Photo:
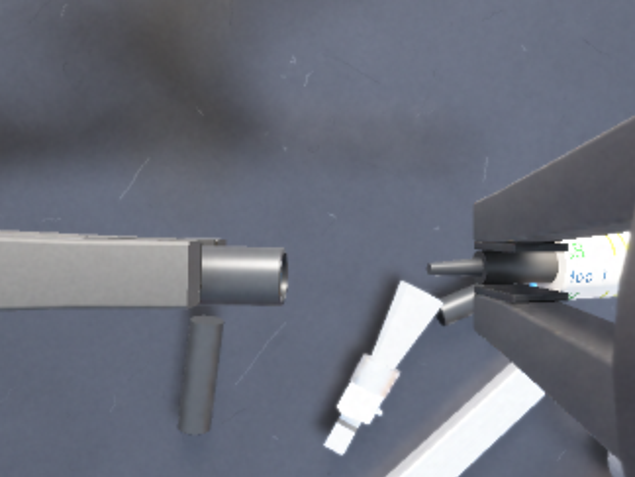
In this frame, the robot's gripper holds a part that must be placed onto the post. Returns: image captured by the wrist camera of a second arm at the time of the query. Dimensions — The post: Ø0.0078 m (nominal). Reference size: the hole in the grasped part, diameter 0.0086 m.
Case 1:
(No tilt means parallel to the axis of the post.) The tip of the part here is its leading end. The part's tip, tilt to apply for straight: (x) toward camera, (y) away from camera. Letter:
y
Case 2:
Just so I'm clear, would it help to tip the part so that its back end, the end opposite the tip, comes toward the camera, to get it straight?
Yes
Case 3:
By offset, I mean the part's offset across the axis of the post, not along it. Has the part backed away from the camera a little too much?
Yes
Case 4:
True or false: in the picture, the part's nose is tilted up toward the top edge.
False
